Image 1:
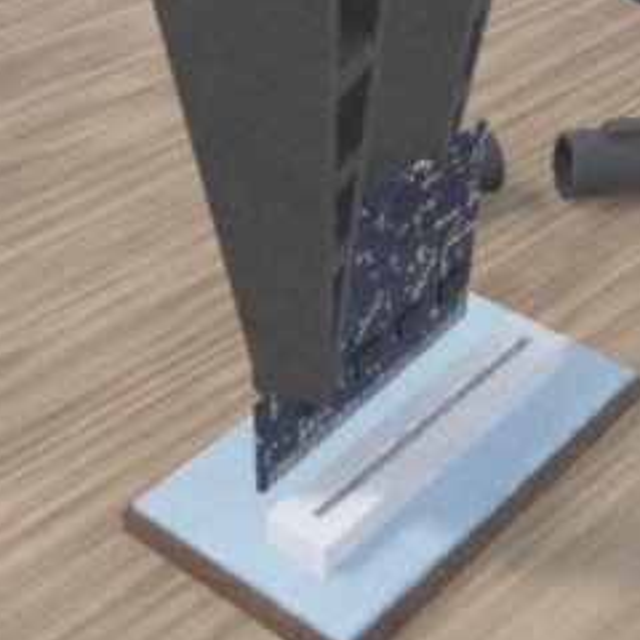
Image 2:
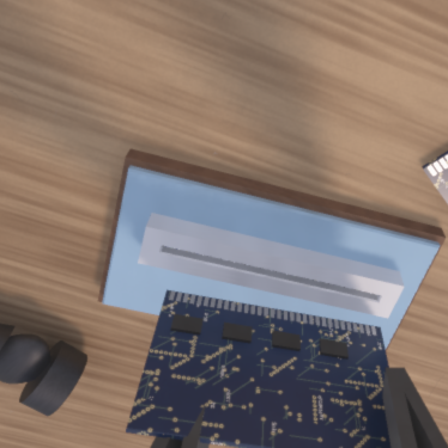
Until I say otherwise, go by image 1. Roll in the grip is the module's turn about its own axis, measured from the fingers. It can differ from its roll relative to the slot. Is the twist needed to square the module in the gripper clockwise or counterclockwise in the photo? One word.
counterclockwise

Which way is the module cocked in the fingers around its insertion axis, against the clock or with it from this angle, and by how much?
With the clock, 15°

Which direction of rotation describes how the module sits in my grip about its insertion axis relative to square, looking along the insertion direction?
Clockwise

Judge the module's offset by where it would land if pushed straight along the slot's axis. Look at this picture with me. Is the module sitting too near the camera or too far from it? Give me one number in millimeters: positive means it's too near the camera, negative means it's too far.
-3.3 mm

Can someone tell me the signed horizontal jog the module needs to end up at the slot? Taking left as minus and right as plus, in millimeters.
+11.8 mm

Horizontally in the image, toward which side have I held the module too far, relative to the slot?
The left.

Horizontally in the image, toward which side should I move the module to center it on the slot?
The right.

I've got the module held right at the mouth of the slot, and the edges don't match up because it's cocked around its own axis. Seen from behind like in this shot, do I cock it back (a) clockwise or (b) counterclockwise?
a

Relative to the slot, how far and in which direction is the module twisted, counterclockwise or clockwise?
It's twisted 3° counterclockwise.

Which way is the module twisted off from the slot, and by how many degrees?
Counterclockwise, 3°
